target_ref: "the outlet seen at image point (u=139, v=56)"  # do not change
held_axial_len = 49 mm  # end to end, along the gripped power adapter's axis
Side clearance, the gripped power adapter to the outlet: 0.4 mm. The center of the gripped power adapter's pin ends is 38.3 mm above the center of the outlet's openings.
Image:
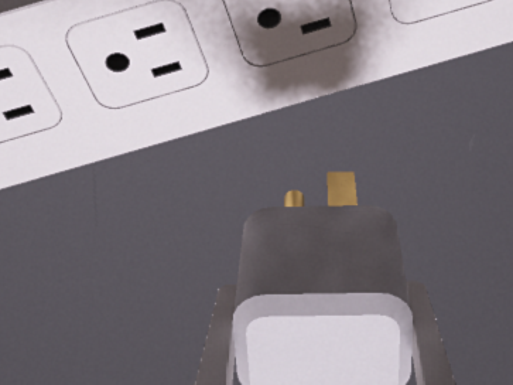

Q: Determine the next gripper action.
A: Swing the gripped power adapter's tail end 9 degrees to the right and 11 degrees further from the camera, pivoting on its leading end. Turn it 12 degrees anticlockwise, as seen from its tail end. Shift the gripped power adapter 39.9 mm to the left and 19.9 mm nearer to the camera. Then slide it straight in.
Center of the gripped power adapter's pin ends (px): (319, 196)
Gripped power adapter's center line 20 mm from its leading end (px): (320, 252)
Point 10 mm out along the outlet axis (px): (138, 79)
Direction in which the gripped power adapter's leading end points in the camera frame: [0.02, -0.42, 0.91]
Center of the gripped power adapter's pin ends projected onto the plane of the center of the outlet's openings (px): (294, 97)
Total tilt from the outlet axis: 14 degrees
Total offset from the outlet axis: 44.6 mm
